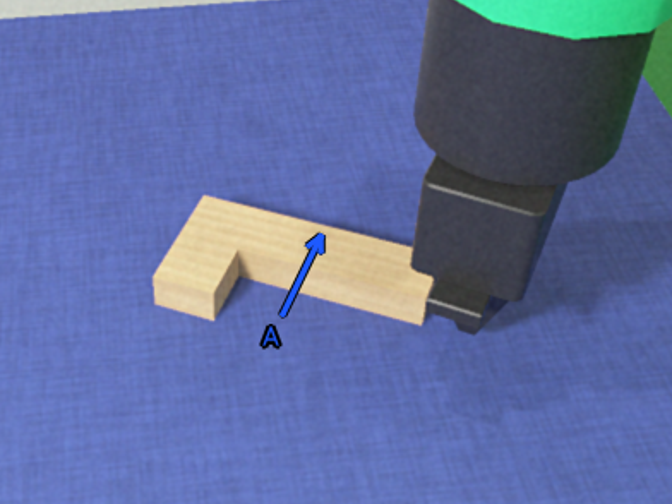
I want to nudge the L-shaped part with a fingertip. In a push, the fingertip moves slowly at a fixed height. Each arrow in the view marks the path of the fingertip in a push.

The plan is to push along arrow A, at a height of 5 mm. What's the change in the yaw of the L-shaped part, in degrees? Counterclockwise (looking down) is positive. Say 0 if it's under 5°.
30
